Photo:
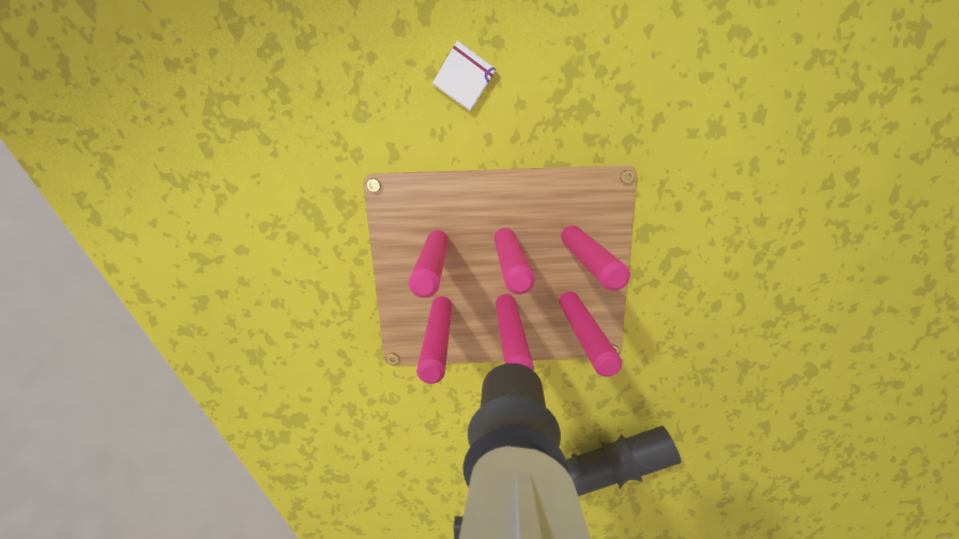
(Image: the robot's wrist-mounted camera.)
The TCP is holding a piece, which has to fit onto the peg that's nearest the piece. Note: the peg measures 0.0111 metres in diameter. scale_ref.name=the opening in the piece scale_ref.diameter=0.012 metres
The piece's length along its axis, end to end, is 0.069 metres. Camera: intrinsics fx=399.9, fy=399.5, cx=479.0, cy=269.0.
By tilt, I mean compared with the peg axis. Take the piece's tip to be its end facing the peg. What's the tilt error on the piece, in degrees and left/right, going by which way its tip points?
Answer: 4° right
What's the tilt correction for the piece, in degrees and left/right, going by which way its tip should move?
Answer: 4° left
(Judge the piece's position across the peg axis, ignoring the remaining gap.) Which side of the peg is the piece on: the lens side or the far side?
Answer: the lens side
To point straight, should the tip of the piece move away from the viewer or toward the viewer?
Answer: toward
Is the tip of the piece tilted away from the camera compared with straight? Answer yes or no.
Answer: yes
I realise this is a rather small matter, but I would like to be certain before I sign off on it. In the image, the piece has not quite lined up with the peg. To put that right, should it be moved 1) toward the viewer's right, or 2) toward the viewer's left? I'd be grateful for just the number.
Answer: 1
